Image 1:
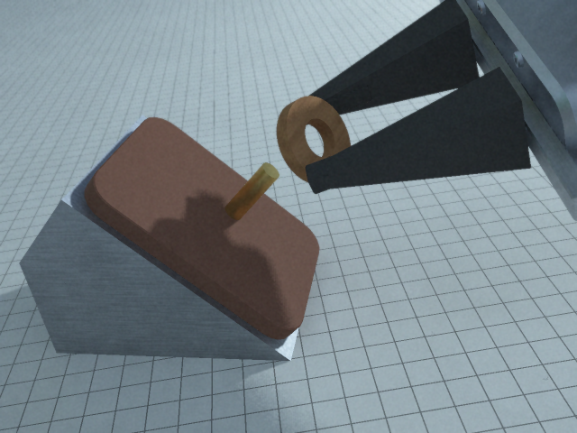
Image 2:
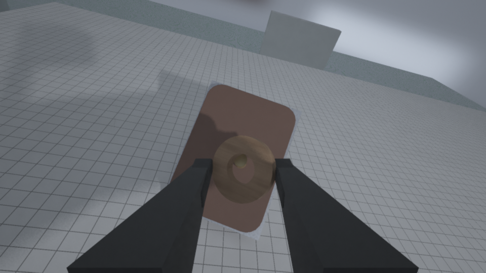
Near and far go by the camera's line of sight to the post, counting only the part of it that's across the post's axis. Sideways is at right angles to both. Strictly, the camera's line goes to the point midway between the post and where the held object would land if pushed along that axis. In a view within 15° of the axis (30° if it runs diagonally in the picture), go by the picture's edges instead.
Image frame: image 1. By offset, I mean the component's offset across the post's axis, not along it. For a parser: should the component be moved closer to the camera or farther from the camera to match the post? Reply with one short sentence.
It should be moved closer to the camera.
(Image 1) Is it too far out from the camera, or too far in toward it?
Too far out from the camera, 5 mm.
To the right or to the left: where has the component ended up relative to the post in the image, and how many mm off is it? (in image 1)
To the right, 3 mm
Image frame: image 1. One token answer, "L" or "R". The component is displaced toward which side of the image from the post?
R
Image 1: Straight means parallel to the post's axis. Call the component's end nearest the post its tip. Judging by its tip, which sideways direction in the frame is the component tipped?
Left
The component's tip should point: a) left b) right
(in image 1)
b
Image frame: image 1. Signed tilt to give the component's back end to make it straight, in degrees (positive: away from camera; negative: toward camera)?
+21°
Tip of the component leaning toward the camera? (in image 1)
No
